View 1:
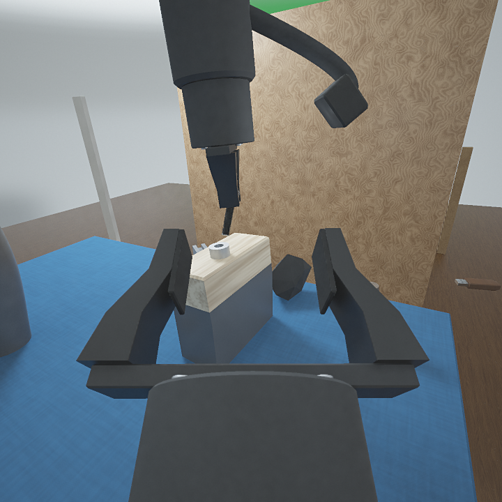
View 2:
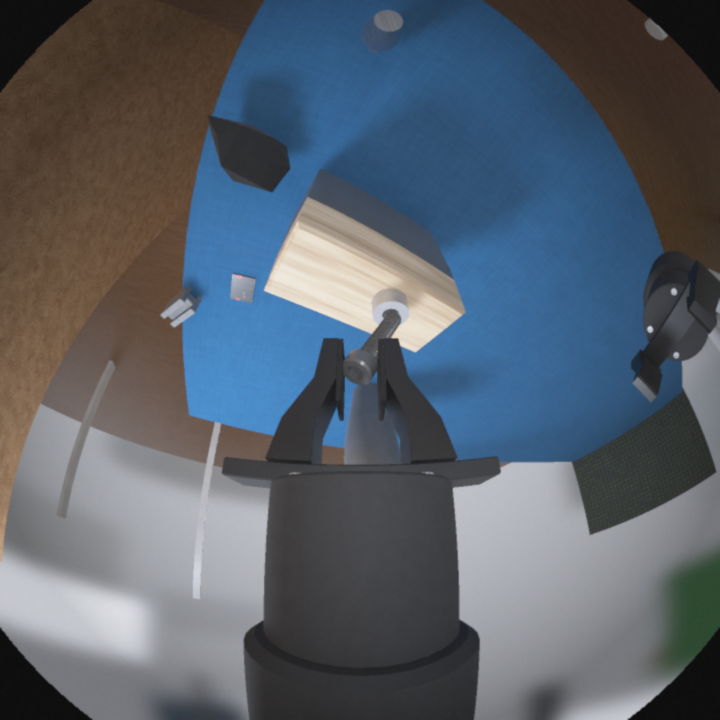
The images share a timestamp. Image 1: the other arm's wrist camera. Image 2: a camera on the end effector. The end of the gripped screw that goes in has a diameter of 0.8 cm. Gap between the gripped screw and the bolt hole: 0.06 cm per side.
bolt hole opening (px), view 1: (218, 245)
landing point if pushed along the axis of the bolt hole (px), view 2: (392, 304)

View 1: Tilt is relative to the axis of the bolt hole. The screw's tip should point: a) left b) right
b

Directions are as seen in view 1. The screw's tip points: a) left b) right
a

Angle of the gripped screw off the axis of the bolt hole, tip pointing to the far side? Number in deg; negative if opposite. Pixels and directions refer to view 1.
-23
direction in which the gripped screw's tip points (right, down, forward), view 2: [0.41, -0.57, 0.71]
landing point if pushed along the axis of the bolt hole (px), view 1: (226, 245)
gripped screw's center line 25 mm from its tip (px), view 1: (230, 209)
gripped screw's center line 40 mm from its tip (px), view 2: (358, 368)
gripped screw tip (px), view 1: (225, 235)
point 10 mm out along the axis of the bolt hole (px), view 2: (392, 329)
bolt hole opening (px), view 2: (390, 315)
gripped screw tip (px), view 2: (393, 318)
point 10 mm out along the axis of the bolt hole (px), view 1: (217, 235)
